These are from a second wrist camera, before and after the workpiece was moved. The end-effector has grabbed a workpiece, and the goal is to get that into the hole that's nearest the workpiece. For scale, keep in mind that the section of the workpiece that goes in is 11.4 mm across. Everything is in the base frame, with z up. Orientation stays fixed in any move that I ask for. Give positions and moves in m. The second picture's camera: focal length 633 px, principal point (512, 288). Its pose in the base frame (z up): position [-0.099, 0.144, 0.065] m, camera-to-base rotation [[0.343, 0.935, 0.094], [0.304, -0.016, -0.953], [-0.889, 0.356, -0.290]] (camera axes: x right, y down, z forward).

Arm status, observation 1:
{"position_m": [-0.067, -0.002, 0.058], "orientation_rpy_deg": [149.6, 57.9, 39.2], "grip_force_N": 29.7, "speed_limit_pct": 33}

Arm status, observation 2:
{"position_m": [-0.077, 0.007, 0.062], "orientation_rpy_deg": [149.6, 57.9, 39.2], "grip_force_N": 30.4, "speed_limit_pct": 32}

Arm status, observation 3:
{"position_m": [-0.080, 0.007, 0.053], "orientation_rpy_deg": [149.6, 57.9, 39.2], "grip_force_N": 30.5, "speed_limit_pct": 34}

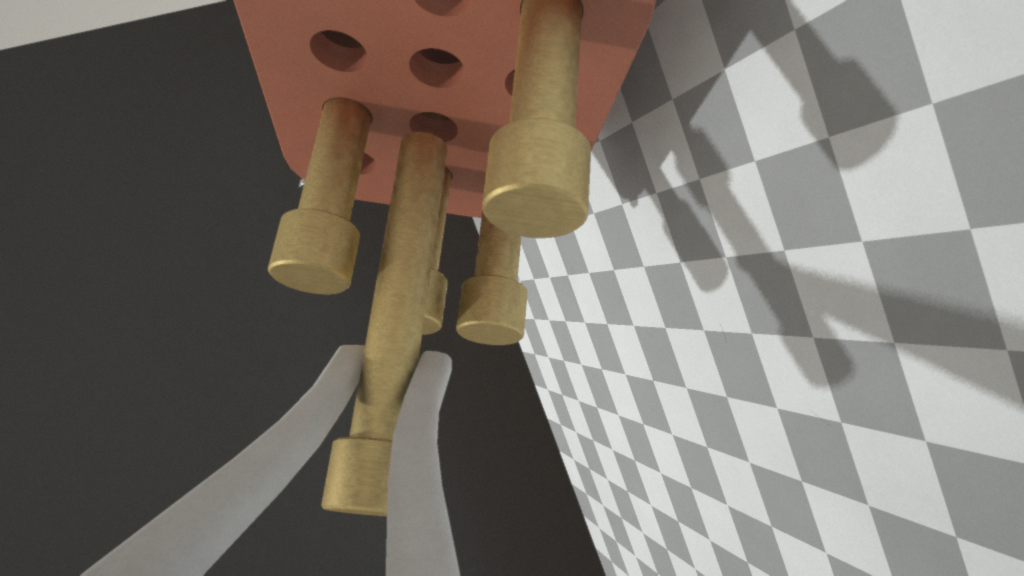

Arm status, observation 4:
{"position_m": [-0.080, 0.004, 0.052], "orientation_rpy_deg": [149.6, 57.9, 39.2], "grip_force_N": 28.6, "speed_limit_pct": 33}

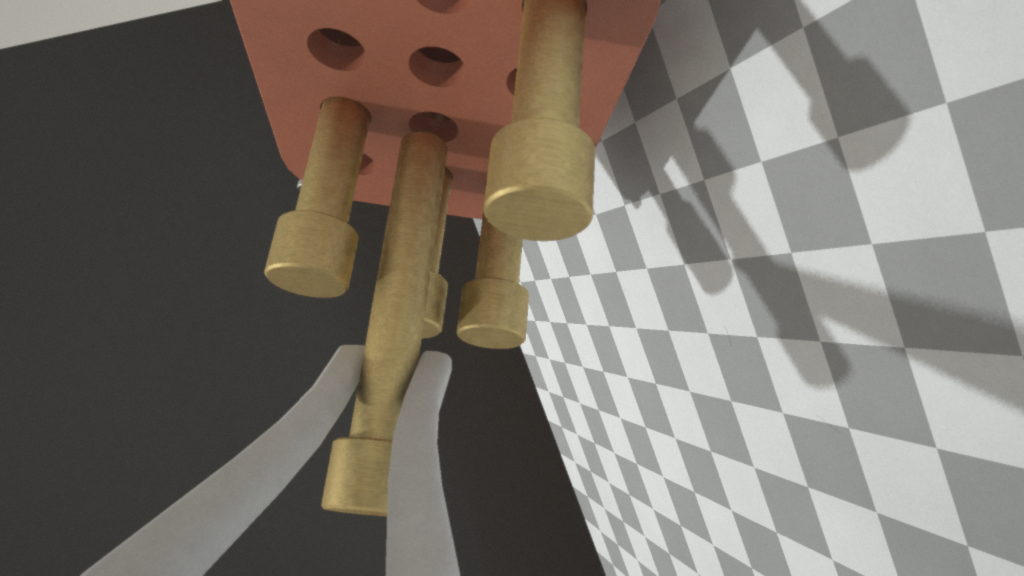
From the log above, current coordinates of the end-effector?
[-0.080, 0.004, 0.052]
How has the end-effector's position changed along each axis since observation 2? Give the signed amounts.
[-0.003, -0.003, -0.010]
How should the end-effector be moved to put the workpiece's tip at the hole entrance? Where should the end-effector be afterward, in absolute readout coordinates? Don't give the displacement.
[-0.082, 0.007, 0.050]
